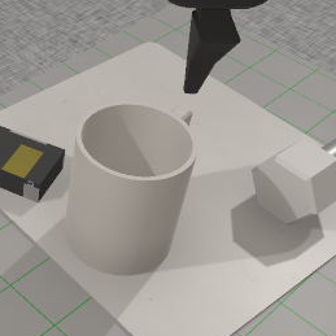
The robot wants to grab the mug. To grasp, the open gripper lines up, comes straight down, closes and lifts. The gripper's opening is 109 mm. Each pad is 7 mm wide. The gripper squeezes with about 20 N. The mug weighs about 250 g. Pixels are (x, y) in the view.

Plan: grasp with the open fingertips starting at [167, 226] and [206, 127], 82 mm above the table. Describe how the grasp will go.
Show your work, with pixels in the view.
Way in: clear.
The fingers overlap it by 16 mm from their tips.
They only catch its edge, so the first finger pushes it aside.
Answer: A finger catches its edge, and pushes it aside.
